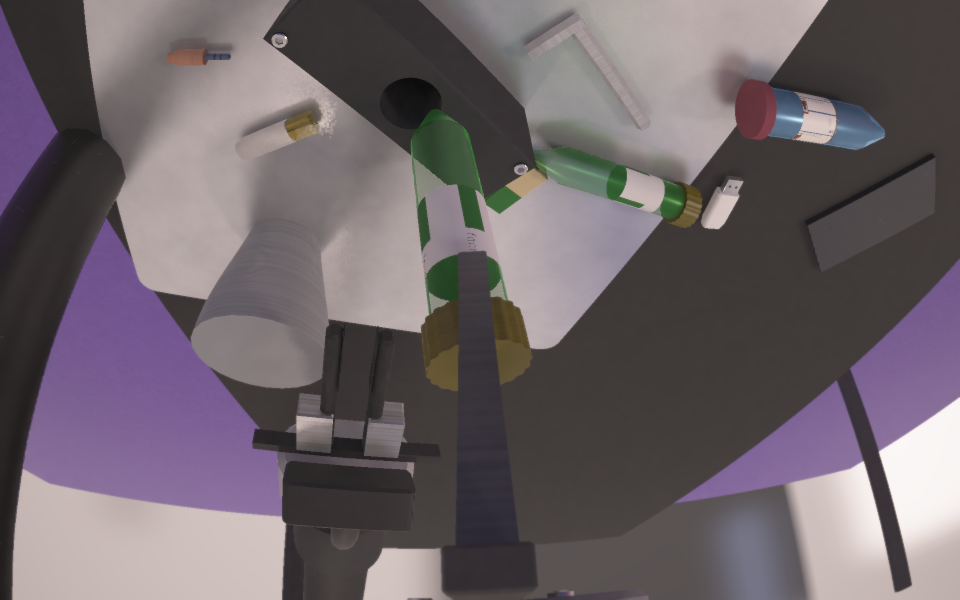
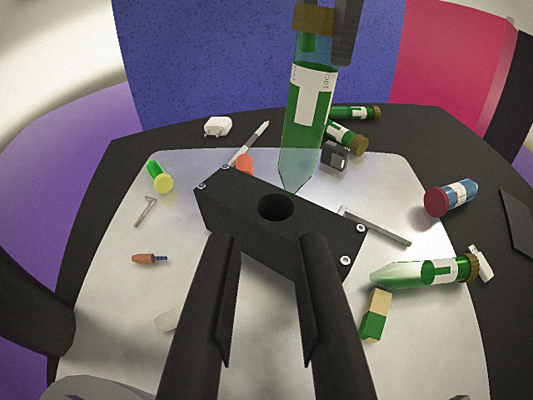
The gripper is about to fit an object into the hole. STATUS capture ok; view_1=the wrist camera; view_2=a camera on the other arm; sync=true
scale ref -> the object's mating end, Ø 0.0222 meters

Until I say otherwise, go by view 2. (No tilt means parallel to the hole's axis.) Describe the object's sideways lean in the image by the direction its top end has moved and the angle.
Right, 6°
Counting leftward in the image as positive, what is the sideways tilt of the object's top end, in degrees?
-6°
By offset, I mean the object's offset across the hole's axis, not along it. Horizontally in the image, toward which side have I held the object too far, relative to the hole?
The right.
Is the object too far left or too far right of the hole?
right
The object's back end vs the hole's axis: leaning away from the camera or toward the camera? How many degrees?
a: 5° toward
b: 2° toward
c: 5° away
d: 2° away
d
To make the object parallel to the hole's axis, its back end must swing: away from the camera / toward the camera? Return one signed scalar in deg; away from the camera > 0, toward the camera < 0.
-2
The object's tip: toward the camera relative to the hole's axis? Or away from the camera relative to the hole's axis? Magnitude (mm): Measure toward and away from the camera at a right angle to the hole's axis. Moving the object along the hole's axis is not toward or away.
away, 4.0 mm
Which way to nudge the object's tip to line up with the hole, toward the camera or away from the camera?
toward
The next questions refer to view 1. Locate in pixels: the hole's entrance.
[411, 104]
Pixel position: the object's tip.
[435, 114]
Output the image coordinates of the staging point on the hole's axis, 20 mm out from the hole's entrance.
[408, 131]
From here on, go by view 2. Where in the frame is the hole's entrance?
[275, 206]
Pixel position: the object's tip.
[290, 193]
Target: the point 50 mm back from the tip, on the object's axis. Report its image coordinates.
[304, 126]
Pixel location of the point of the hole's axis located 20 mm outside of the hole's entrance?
[275, 185]
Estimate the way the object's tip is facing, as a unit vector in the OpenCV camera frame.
[-0.09, 0.71, 0.70]
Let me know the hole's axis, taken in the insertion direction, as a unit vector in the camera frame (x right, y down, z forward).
[0.02, 0.69, 0.72]
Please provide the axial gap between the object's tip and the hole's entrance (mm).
9.4 mm
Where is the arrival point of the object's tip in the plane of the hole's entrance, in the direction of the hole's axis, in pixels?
[289, 203]
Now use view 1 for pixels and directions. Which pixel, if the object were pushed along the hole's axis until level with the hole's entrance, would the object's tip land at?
[435, 102]
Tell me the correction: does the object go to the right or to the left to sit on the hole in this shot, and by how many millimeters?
To the left, 10.1 millimeters
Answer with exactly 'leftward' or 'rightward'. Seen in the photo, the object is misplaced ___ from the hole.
rightward
